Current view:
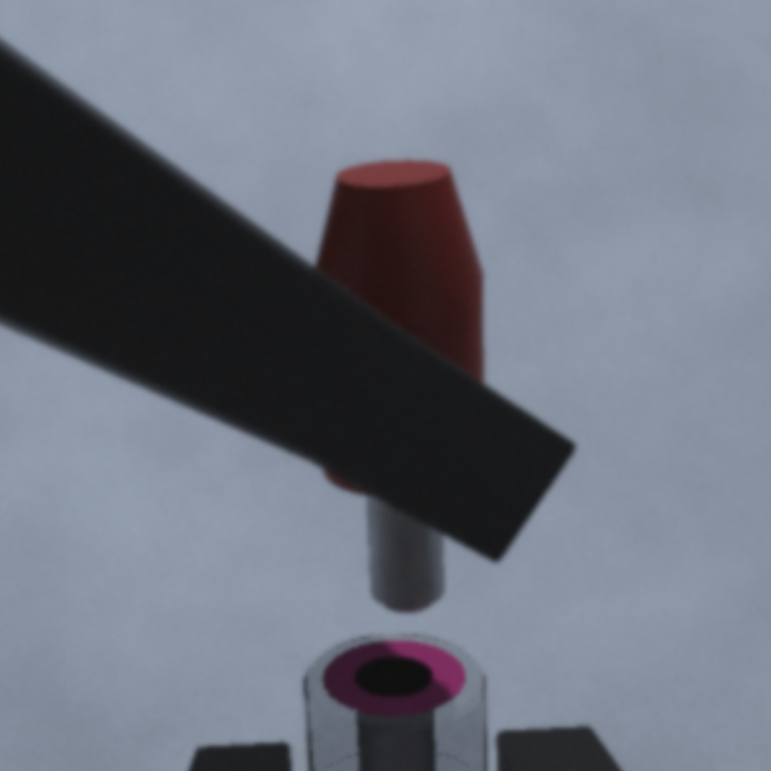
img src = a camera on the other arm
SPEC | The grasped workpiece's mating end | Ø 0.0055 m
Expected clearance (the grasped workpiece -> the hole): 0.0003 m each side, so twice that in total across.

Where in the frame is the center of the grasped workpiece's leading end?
[407, 600]

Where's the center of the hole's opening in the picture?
[393, 676]

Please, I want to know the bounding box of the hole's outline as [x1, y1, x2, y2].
[354, 656, 433, 698]

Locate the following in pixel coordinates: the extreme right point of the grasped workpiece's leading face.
[433, 599]

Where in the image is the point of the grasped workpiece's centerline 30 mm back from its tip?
[393, 199]

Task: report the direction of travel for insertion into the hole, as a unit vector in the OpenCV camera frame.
[0.08, 0.90, 0.42]

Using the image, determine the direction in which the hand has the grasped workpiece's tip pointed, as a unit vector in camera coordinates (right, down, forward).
[0.08, 0.90, 0.42]

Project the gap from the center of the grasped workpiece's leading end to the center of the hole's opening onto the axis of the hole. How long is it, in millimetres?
6.9 mm

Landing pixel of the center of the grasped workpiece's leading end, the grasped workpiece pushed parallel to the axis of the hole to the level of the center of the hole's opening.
[410, 680]

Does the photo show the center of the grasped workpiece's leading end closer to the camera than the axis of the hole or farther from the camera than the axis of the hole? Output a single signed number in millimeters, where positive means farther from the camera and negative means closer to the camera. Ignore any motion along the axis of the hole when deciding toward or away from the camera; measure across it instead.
-0.6
